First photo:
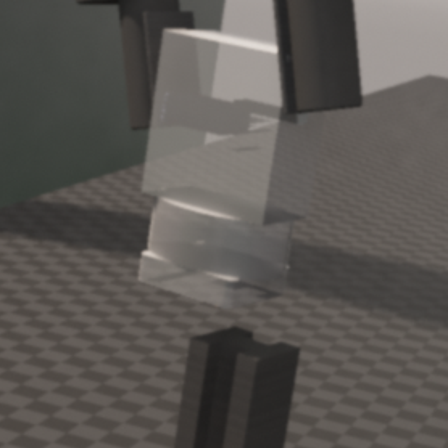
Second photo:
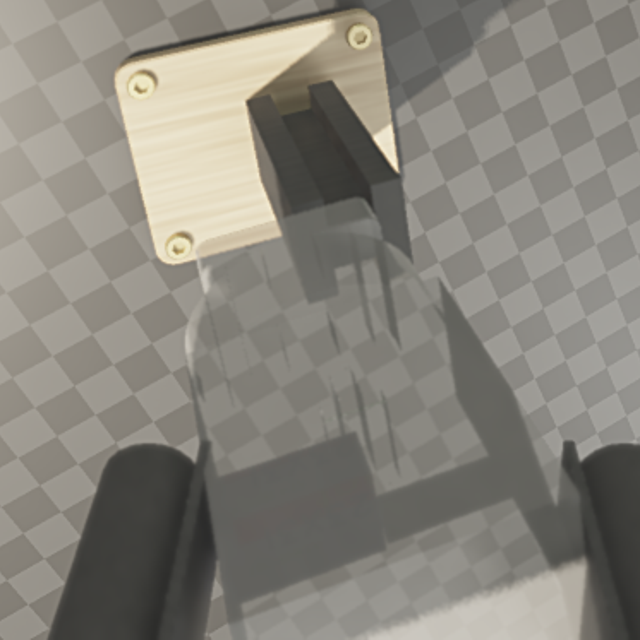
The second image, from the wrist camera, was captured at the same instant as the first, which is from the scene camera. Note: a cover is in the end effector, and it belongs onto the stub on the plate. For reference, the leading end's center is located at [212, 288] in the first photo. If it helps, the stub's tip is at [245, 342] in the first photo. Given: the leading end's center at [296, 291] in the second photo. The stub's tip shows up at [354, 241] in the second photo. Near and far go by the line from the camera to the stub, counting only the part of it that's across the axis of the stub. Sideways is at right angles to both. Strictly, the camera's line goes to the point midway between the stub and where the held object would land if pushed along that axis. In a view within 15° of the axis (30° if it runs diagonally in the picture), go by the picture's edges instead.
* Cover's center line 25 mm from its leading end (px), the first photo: [225, 200]
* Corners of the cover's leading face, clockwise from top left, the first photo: [134, 281], [197, 267], [287, 294], [227, 310]
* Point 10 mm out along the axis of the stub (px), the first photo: [251, 307]
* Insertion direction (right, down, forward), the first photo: [-0.14, 0.96, 0.23]
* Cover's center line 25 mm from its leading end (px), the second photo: [330, 382]
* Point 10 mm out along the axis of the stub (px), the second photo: [369, 269]
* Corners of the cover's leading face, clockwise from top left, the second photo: [192, 242], [365, 193], [390, 335], [229, 387]
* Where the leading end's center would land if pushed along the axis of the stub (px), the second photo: [283, 257]
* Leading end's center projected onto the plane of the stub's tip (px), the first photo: [206, 328]
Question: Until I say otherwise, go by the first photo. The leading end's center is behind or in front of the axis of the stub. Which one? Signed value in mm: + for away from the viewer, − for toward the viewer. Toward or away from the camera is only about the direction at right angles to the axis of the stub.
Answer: +8.2
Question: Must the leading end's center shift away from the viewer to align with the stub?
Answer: No
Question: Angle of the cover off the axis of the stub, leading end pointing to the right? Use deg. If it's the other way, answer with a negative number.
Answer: 0
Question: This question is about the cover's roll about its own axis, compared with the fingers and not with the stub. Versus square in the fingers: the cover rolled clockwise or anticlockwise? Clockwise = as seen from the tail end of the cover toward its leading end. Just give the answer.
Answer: Anticlockwise
